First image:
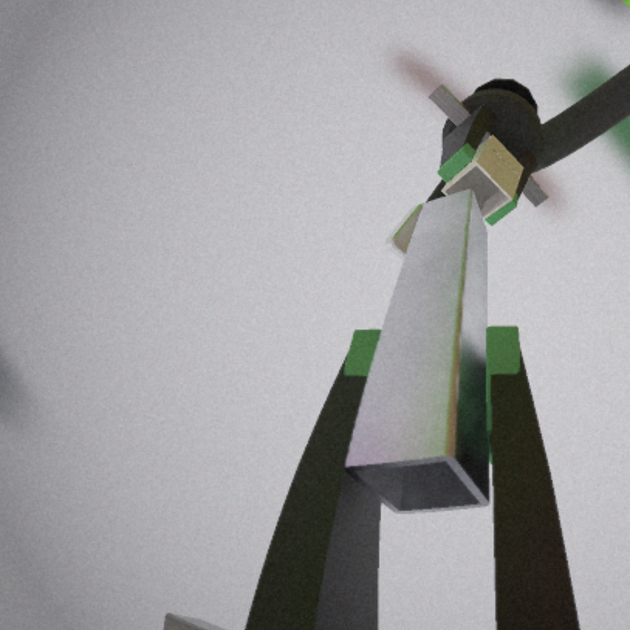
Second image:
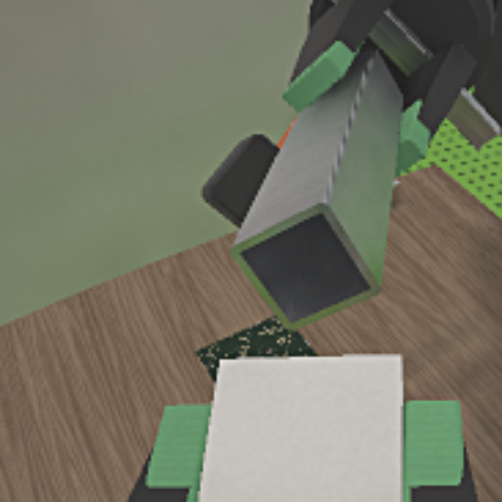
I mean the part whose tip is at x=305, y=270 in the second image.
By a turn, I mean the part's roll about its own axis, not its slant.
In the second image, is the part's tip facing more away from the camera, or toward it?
Toward

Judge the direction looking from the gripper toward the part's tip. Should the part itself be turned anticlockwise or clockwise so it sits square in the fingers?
Clockwise

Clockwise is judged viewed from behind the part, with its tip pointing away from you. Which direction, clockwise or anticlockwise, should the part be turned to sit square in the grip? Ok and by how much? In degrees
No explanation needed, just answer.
15 degrees clockwise

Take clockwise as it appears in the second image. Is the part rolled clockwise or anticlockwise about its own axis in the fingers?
Clockwise
